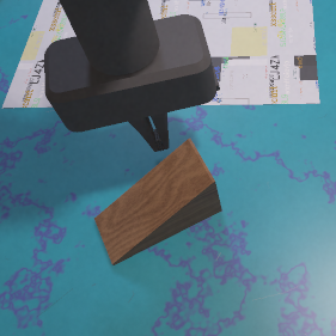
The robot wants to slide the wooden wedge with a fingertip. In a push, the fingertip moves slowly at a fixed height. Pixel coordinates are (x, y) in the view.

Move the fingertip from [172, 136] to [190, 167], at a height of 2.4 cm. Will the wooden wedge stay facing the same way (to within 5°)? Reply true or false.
false

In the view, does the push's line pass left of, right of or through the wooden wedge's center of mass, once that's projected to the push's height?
Right of it

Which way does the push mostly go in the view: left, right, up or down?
down
